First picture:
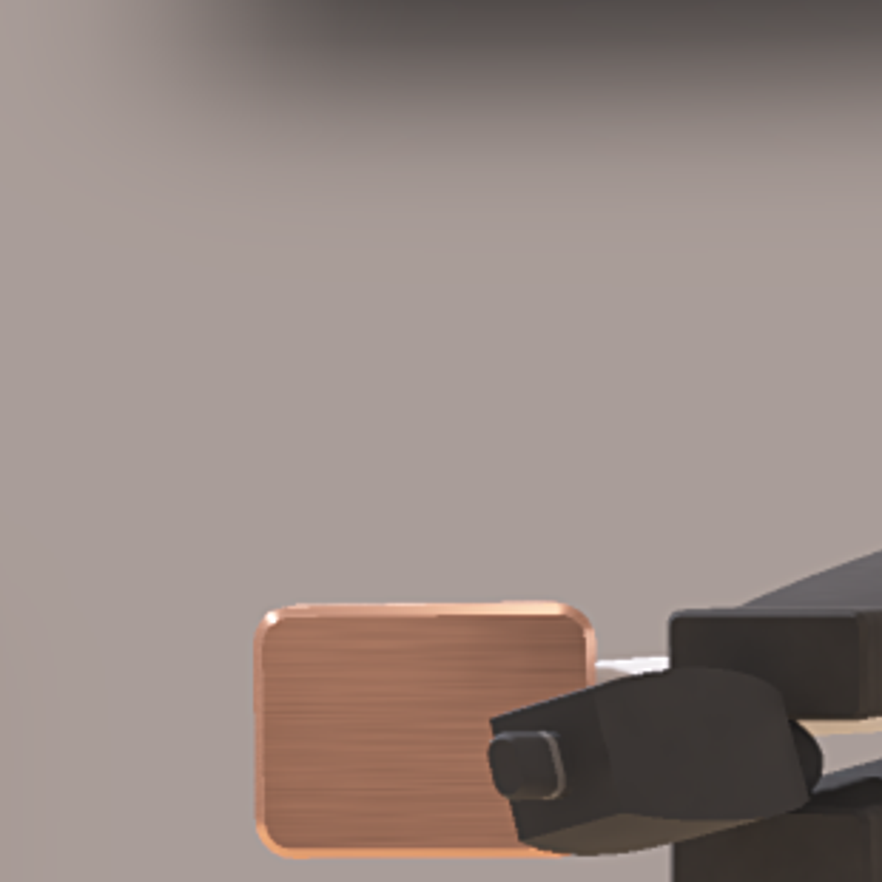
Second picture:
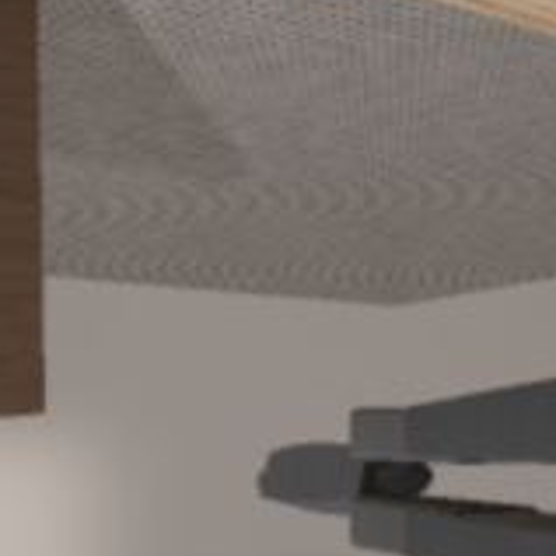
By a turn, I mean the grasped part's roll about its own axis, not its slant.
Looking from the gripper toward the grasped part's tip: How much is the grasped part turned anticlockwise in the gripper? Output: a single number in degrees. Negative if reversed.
-16.3
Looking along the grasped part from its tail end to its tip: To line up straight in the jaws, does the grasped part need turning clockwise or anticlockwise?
Anticlockwise
